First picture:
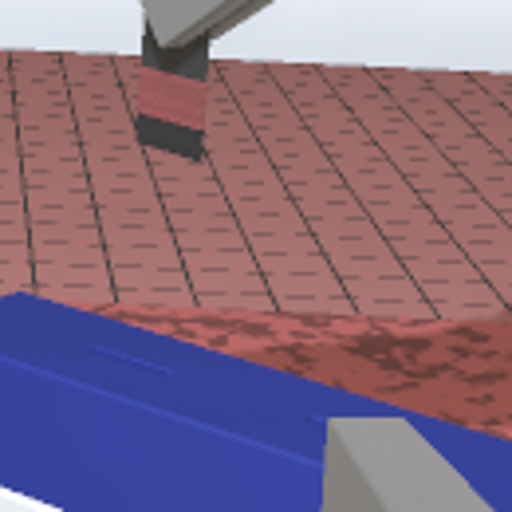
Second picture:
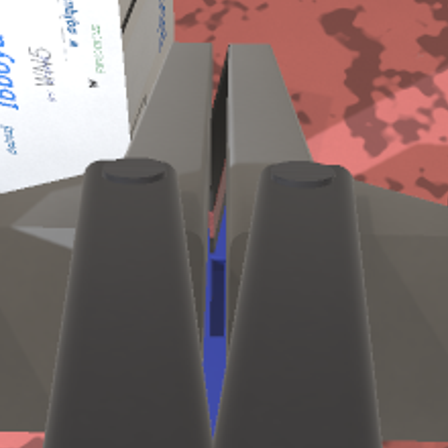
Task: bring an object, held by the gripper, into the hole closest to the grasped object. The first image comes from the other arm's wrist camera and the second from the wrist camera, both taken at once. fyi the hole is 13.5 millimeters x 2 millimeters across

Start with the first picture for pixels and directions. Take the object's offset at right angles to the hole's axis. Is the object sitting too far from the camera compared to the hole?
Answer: No

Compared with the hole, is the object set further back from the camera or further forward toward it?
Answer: Further forward

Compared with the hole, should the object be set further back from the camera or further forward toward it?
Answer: Further back

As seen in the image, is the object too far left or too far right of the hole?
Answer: Too far right

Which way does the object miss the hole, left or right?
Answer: right
